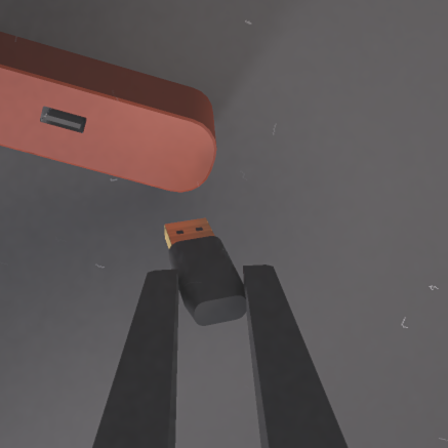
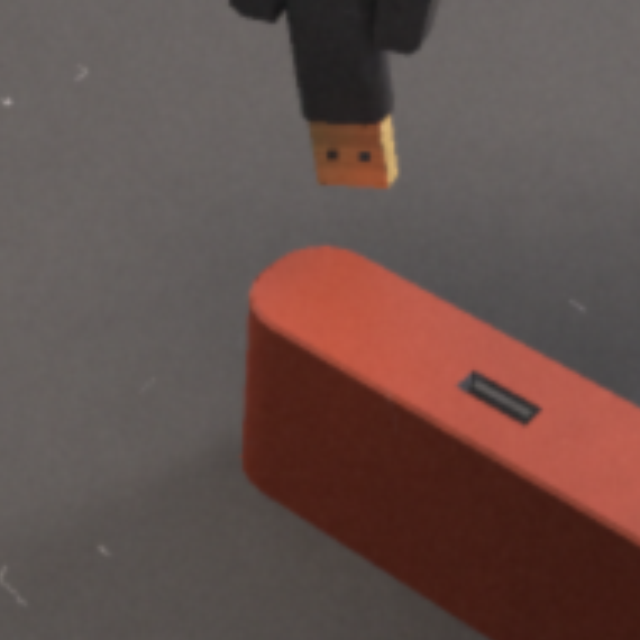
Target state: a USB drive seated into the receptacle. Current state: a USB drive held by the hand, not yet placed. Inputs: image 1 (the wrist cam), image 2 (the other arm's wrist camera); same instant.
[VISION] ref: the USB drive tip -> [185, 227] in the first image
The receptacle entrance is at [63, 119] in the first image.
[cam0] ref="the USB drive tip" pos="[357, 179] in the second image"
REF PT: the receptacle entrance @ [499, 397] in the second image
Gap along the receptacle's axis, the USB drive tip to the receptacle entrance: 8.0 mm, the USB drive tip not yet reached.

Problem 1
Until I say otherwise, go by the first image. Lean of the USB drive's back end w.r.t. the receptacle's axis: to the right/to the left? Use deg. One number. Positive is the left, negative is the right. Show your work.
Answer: Tip at [185, 227]
30 mm back along its center line: [212, 290]
If it were straight, that would be at [183, 287]
The difference has a component of 29.1 px to the right
At about 4.24 px/mm, that's 29.1 / 4.24 = 6.9 mm
Its back end leans asin(6.9 / 30) = 13° that way, so its tip points to the left
Answer: -13
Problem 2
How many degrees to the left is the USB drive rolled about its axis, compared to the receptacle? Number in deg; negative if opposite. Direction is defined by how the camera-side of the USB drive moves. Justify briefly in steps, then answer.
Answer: Across its tip, its midline runs from [164, 230] to [206, 224]
Matched to the receptacle, that would run from [165, 224] to [205, 230]
So it's rolled about 19° to the left
Answer: 19
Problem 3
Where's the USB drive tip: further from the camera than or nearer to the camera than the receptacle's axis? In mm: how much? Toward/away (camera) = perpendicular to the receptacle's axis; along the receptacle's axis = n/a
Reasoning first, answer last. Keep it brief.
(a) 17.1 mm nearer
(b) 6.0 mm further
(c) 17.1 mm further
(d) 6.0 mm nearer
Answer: The first image: tip at [185, 227], receptacle at [63, 119]
The second image: tip at [357, 179], receptacle at [499, 397]
Let g be the gap along the axis, d the offset away from the first image's camera, and s the offset to the right in the first image
s ≈ 40.8 mm
In the first image it looks 5.5 mm out along the axis: 0.36 g + 0.88 d - 0.31 s = 5.5
In the second image it looks 29.7 mm out along the axis: 0.72 g + 0.61 d + 0.32 s = 29.7
Solving: g = 8.6 mm, d = 17.1 mm
Answer: c
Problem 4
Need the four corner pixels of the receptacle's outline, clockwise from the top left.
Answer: [43, 105], [87, 117], [83, 133], [39, 121]
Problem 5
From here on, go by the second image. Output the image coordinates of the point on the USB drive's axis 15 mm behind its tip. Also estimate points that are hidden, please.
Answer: [345, 95]
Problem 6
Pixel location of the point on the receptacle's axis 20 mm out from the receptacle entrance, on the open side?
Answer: [518, 294]
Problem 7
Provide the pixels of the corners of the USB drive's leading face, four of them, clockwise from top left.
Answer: [326, 170], [398, 174], [389, 189], [317, 185]
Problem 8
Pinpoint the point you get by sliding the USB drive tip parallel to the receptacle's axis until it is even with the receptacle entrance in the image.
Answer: [353, 219]
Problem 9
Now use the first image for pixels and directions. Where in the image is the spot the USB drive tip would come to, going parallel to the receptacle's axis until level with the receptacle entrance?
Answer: [186, 214]
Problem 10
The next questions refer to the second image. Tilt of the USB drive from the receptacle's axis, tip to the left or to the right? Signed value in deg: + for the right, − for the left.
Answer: 12
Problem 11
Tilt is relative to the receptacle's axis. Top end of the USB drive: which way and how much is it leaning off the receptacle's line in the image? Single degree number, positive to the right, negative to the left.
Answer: -12°
